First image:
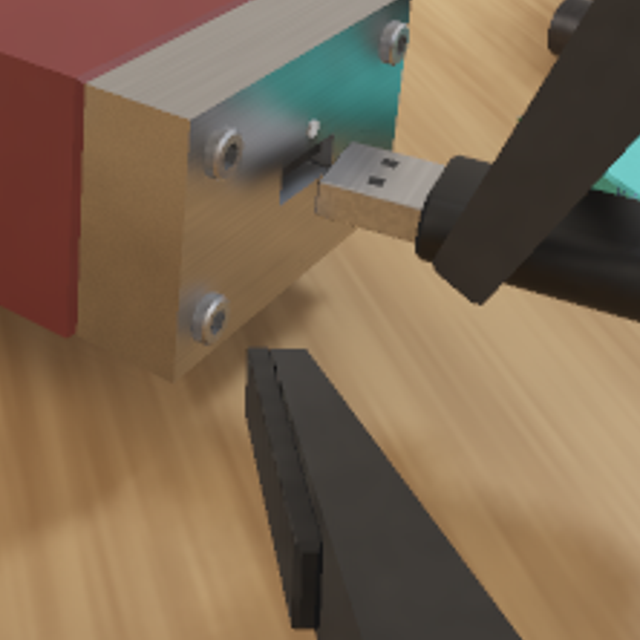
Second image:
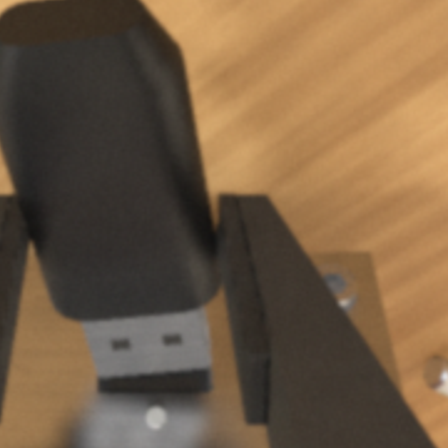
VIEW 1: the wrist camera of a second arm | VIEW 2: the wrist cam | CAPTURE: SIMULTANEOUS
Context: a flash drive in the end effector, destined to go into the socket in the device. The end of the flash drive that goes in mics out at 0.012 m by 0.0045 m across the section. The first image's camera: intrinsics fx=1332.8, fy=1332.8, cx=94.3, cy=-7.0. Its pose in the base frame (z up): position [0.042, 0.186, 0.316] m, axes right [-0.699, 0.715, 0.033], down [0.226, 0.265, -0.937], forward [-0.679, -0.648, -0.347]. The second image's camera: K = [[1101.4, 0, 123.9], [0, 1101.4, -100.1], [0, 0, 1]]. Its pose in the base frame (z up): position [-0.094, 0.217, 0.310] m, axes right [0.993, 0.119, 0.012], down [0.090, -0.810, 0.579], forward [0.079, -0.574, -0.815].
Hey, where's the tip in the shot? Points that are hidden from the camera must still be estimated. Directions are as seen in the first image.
(332, 177)
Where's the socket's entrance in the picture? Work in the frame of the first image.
(307, 168)
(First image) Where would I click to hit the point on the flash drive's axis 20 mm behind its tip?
(508, 224)
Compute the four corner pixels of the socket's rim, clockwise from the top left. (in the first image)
(282, 168), (334, 132), (330, 168), (278, 207)
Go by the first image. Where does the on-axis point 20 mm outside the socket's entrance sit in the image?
(469, 225)
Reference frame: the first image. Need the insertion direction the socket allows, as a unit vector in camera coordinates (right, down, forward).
[-0.79, -0.24, 0.56]
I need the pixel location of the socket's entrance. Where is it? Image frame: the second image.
(154, 371)
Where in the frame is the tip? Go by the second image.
(154, 354)
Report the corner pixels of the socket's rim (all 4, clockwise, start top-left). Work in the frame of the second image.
(97, 351), (210, 350), (213, 392), (96, 393)
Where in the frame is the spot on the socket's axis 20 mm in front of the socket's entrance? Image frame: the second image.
(158, 254)
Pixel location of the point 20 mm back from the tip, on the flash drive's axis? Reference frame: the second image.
(123, 234)
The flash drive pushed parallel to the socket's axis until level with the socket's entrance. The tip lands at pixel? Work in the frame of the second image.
(153, 371)
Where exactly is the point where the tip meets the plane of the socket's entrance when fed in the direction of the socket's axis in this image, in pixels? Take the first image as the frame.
(307, 168)
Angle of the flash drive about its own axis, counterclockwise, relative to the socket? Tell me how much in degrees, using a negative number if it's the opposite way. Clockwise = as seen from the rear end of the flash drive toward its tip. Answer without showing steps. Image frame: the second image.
-1
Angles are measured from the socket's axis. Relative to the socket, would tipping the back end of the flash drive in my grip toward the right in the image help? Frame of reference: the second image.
Yes
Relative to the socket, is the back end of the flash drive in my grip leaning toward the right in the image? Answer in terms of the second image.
No
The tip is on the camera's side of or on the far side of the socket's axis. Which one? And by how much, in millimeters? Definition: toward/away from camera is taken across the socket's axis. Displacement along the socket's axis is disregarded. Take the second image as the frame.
0.0 mm
